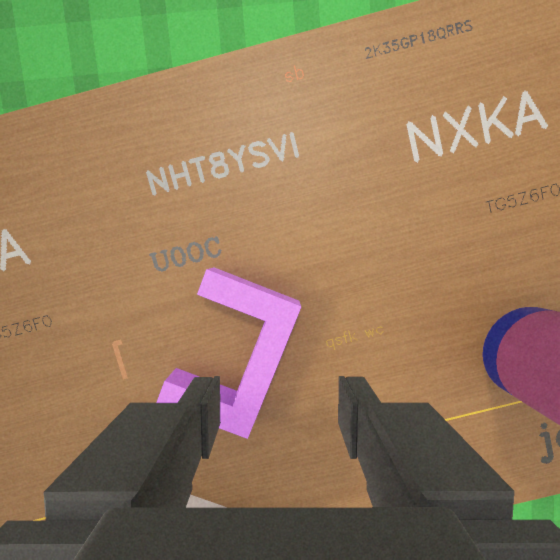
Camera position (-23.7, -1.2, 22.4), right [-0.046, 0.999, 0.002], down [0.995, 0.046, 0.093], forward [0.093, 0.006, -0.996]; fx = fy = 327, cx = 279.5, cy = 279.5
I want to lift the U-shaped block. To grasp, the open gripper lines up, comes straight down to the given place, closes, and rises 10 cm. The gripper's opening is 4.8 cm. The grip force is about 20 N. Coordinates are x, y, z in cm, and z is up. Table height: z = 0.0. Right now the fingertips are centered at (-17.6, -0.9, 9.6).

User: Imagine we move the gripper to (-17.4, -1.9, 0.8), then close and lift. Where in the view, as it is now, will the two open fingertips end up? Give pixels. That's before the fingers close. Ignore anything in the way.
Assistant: (228, 342) and (299, 342)

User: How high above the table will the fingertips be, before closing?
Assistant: 0.8 cm

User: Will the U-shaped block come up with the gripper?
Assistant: Yes
